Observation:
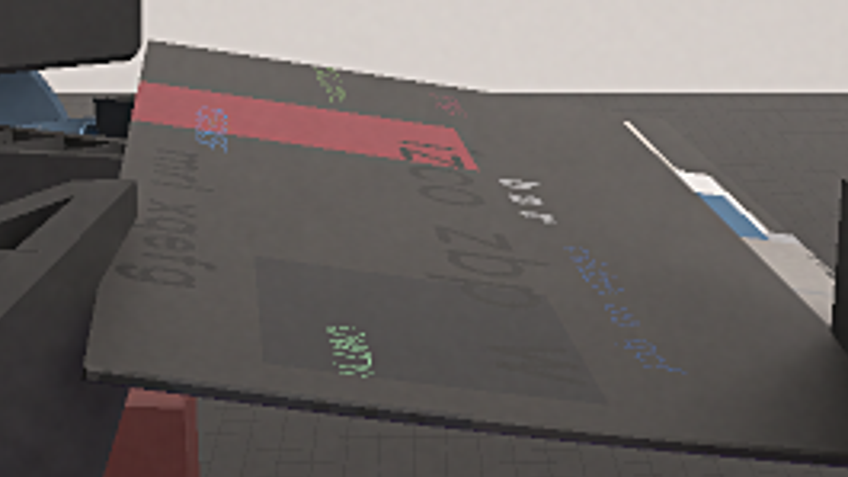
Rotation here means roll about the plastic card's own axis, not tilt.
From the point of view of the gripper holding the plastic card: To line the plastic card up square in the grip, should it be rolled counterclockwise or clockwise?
counterclockwise
